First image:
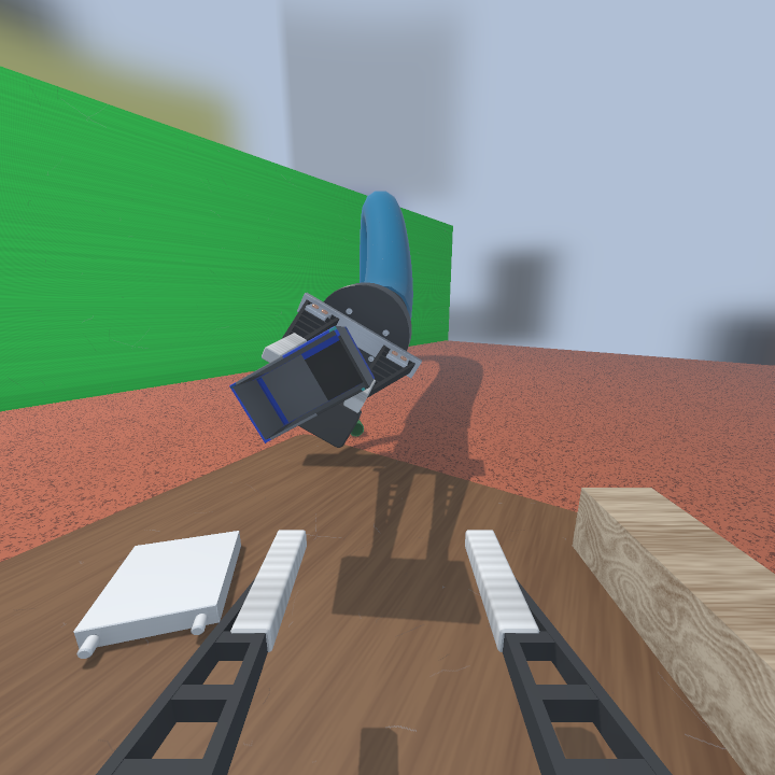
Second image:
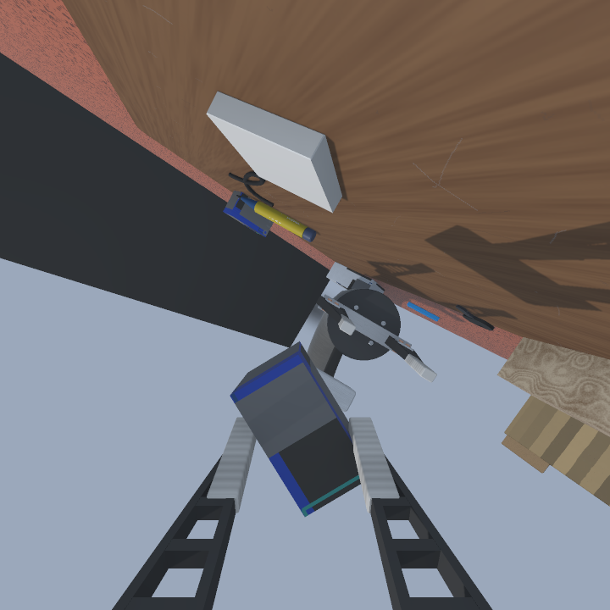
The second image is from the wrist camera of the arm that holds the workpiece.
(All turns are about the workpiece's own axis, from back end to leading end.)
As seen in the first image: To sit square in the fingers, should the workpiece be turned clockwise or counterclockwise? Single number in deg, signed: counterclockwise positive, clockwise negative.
31
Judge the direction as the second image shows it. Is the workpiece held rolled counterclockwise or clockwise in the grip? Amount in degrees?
31° counterclockwise
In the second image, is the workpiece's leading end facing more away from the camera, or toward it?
Away
